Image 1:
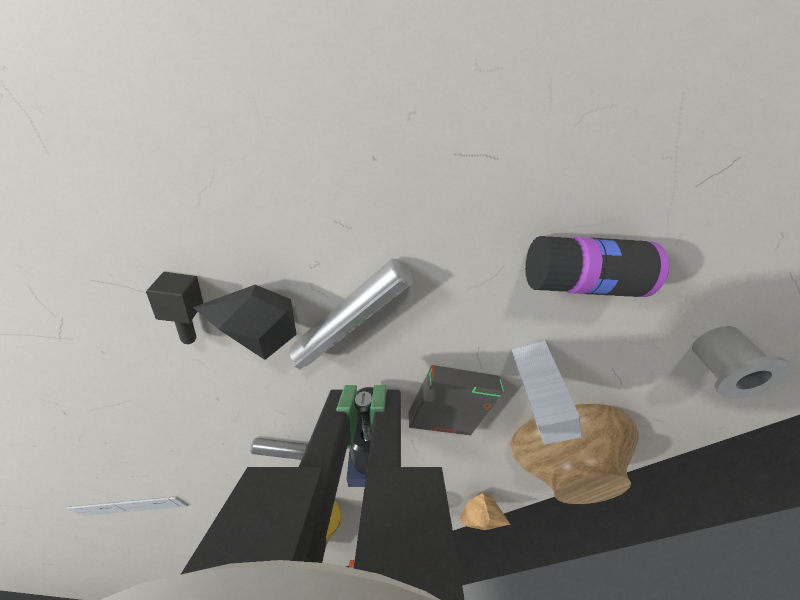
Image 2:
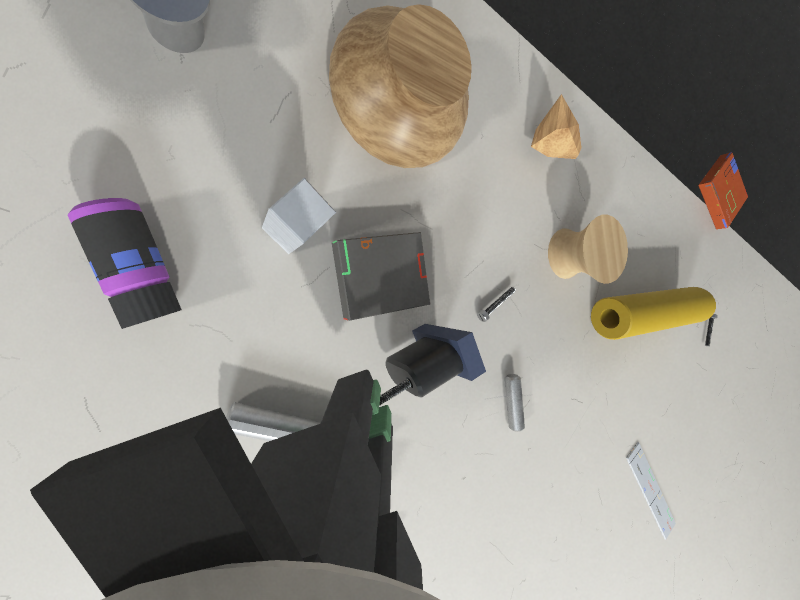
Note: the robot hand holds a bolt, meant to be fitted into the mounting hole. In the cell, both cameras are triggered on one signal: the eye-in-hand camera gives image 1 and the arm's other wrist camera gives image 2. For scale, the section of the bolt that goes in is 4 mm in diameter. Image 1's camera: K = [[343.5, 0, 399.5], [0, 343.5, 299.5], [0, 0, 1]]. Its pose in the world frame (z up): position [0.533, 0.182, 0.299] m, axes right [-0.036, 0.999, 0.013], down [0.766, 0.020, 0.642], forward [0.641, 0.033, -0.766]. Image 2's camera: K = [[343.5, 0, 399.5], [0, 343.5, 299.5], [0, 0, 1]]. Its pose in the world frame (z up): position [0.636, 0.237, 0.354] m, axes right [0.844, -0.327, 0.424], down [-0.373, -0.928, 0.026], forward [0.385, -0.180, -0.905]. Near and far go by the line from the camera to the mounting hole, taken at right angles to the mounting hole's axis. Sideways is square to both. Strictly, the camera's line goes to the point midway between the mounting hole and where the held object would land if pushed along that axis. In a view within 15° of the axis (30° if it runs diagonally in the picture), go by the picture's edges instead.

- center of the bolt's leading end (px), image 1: (368, 437)
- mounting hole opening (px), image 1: (366, 434)
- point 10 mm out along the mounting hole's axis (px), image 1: (364, 422)
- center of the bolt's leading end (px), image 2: (409, 382)
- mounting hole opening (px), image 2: (409, 382)
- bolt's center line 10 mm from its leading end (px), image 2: (390, 394)
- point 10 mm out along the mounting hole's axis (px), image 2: (391, 393)
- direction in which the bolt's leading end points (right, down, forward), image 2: [0.83, -0.41, 0.38]
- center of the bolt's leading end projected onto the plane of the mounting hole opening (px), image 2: (411, 381)
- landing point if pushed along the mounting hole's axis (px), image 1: (368, 438)
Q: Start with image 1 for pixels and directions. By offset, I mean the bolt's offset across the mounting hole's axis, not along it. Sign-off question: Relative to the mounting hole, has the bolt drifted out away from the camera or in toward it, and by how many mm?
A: In toward the camera, 2.4 mm
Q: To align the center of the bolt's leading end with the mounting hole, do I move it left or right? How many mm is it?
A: left, 0.7 mm
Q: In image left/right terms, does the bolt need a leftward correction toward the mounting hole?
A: Yes
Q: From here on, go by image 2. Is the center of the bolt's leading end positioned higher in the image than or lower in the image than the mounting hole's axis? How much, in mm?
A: higher, 0.1 mm
